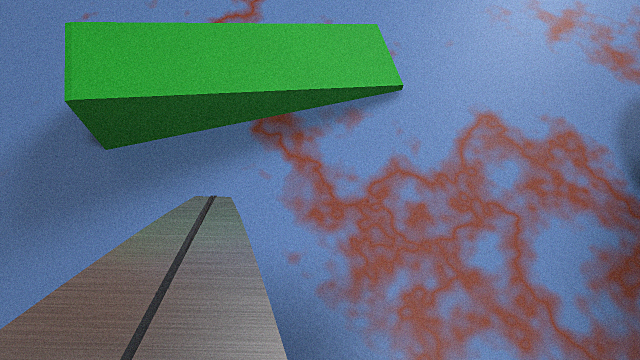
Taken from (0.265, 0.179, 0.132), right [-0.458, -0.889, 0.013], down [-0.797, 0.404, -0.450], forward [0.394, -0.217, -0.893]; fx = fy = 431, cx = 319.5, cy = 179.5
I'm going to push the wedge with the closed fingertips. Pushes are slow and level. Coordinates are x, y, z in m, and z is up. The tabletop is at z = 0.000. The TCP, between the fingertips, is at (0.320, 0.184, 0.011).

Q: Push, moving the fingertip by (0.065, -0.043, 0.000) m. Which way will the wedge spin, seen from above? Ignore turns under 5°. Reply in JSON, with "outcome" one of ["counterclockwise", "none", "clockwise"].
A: {"outcome": "counterclockwise"}

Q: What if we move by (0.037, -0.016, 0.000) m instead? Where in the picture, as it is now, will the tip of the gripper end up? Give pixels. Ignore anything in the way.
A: (221, 109)

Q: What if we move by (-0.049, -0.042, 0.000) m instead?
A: (425, 302)

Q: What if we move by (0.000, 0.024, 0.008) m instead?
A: (125, 248)

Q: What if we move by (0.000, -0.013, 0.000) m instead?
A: (258, 202)
